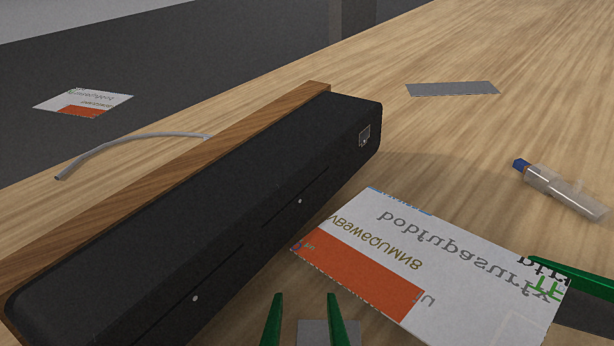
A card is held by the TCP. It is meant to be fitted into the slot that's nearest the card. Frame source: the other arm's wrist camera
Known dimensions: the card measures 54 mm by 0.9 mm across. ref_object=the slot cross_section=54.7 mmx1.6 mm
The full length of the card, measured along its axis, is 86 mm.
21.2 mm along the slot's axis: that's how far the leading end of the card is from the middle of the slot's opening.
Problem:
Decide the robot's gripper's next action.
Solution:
Tilt the card's tail end 6 degrees toward the top of the picture and 6 degrees away from the viewer, pivoting on its leading end. Shift the card 2.8 mm toward the top of the picture and 2.5 mm away from the viewer. Then slide it straight in.
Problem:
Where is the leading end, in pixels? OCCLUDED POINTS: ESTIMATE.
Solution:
(332, 214)
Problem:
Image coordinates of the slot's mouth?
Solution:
(299, 194)
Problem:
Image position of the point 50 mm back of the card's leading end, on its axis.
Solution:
(437, 273)
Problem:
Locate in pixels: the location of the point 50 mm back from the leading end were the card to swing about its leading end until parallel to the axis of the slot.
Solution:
(445, 261)
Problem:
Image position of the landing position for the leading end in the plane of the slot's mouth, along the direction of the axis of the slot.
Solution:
(294, 199)
